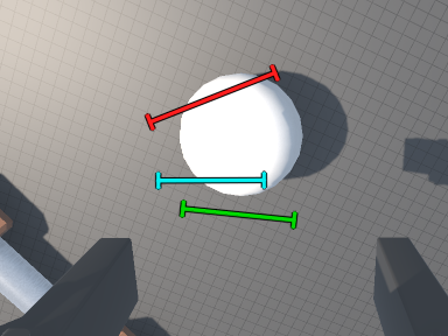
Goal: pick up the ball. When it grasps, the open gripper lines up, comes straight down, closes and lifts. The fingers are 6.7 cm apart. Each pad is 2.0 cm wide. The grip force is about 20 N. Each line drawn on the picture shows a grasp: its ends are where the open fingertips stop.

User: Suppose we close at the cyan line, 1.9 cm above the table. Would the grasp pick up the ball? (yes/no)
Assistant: no
